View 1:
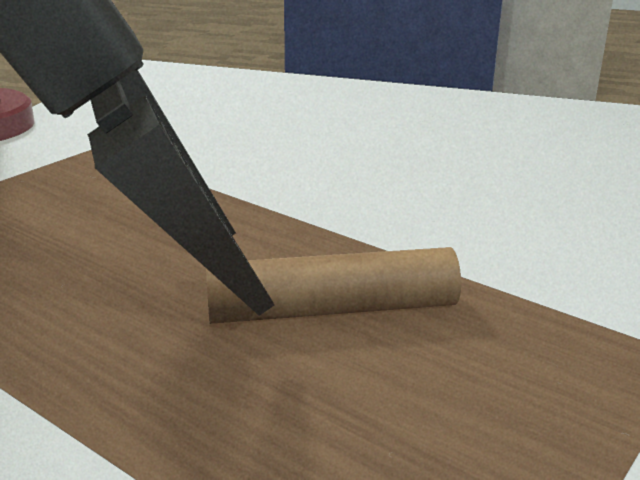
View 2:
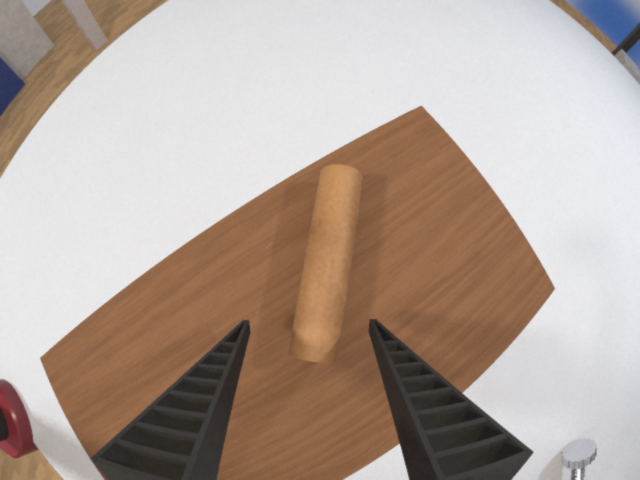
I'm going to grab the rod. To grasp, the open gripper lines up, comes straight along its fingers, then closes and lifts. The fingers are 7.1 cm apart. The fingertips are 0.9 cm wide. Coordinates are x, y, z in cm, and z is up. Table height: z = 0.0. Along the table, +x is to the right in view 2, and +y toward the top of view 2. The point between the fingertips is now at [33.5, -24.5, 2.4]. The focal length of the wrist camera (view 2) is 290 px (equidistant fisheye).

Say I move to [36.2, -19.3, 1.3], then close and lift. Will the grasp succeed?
Yes.
